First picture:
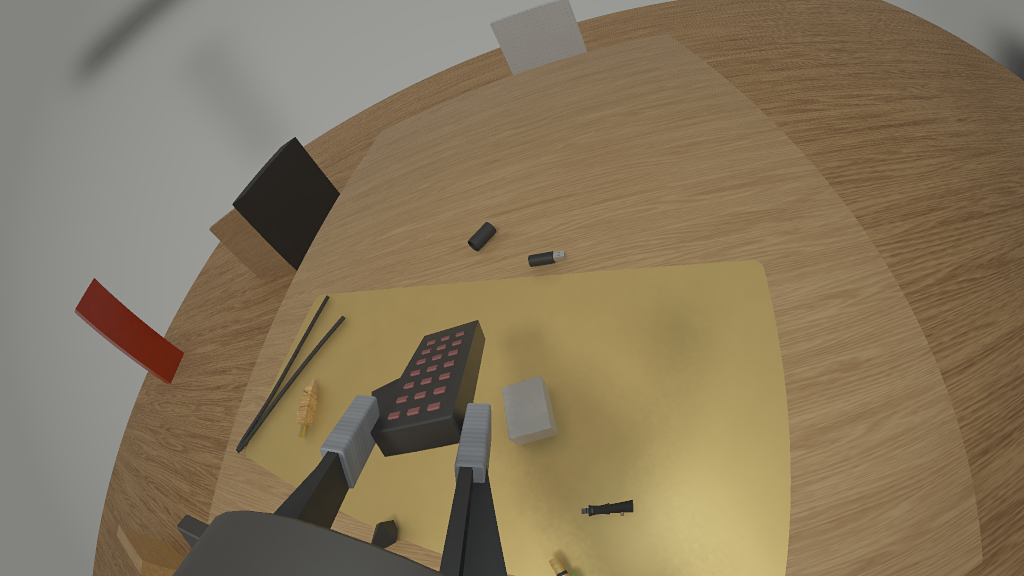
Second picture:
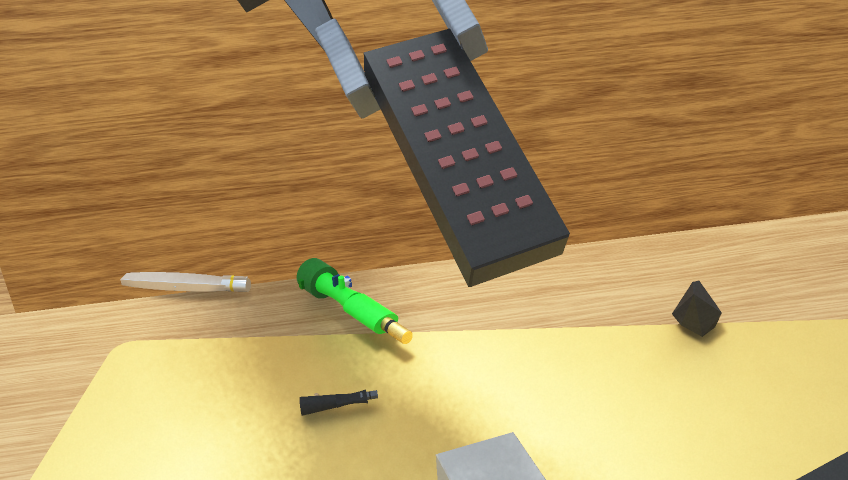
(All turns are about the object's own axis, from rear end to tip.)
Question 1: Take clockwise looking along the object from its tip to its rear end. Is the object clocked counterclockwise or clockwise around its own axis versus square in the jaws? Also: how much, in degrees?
clockwise, 19 degrees
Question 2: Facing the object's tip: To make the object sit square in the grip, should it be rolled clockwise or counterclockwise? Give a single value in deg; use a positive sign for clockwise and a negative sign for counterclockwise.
-19
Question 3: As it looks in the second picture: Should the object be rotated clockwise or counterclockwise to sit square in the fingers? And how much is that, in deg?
counterclockwise, 19 degrees
